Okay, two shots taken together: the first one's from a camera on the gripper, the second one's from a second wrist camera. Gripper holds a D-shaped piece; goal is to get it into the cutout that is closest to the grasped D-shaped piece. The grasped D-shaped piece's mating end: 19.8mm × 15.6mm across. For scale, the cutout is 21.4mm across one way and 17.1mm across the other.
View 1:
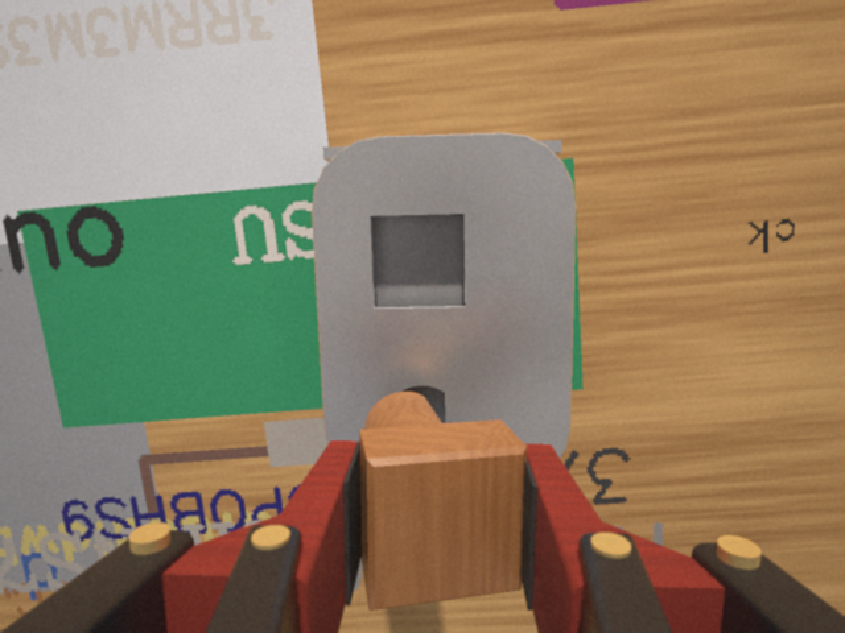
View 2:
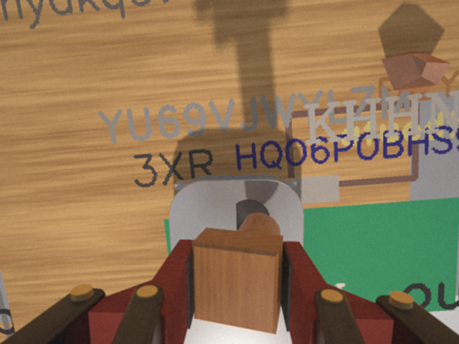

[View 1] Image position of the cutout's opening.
(422, 422)

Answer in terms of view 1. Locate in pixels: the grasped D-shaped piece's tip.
(402, 428)

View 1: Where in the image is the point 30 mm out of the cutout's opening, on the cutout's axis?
(417, 471)

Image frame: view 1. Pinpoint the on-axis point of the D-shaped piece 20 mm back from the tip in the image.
(417, 461)

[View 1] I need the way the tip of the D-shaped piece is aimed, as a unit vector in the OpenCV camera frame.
[-0.20, -0.16, 0.97]

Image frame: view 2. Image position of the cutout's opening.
(249, 219)

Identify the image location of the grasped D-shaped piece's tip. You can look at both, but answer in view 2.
(259, 232)

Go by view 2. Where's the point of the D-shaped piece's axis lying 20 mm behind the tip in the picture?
(250, 250)

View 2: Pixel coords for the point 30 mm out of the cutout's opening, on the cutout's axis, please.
(251, 244)

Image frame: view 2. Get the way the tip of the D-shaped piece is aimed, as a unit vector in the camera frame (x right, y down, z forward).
[0.27, -0.17, 0.95]

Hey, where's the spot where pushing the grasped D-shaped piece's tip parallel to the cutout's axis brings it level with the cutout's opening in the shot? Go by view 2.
(258, 224)

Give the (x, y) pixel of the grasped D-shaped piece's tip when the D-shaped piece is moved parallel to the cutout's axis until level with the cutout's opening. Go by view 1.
(405, 413)

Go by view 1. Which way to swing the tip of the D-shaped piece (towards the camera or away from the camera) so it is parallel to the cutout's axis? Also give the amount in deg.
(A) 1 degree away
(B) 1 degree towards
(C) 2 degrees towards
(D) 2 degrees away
C

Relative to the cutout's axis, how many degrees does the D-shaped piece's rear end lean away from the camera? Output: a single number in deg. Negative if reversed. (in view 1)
-2

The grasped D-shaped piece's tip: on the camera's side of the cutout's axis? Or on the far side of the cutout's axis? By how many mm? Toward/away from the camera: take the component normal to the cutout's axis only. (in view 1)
1.9 mm to the camera's side

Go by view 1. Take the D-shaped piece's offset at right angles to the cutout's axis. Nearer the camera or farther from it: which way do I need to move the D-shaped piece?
Farther from it.

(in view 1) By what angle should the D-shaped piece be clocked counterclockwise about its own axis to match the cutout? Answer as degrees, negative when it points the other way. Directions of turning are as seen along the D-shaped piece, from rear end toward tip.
2

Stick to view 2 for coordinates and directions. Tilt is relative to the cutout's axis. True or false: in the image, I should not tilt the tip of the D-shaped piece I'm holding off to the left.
False

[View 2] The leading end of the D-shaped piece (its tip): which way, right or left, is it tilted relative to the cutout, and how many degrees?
Right, 13°
